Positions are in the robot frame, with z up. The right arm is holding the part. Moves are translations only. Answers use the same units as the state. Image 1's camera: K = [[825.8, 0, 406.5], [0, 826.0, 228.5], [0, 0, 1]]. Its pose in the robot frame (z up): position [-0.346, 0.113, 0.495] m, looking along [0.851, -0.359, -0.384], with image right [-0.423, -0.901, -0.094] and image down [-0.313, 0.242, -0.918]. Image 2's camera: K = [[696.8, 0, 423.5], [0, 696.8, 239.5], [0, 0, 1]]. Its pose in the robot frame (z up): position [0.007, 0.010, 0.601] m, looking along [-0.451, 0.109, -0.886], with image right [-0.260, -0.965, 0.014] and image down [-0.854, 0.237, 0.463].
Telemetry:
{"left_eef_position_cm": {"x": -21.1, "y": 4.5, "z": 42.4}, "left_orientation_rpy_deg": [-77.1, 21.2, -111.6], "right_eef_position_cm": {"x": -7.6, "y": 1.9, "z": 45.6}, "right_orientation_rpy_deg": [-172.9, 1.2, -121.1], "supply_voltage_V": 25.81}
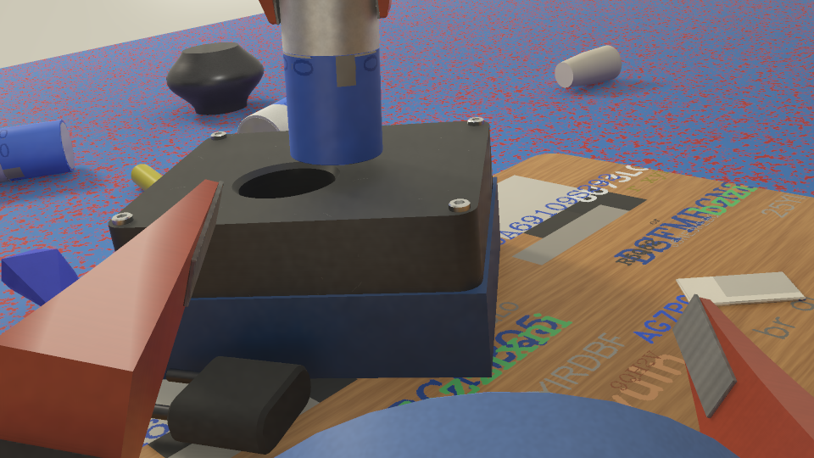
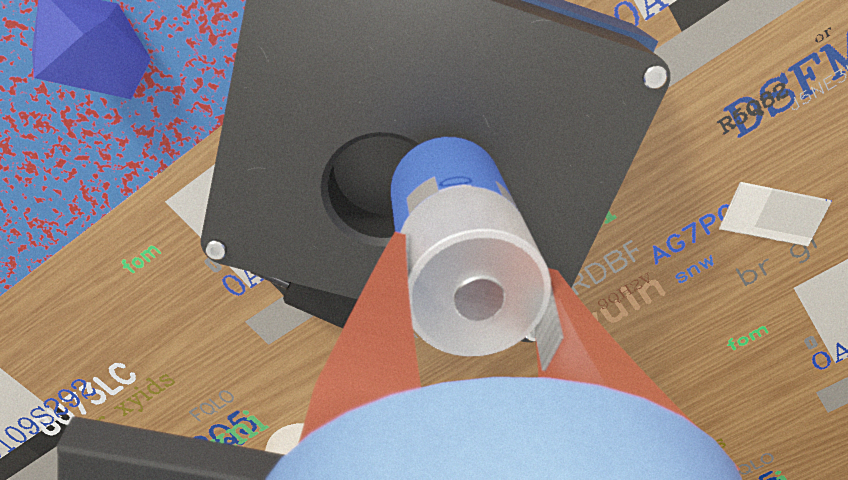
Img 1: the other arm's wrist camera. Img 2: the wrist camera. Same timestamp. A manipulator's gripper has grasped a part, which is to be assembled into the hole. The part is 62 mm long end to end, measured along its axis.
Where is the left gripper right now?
{"x": -21.1, "y": 4.5, "z": 42.4}
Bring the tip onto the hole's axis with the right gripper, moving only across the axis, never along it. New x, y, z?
{"x": -7.4, "y": 3.8, "z": 45.6}
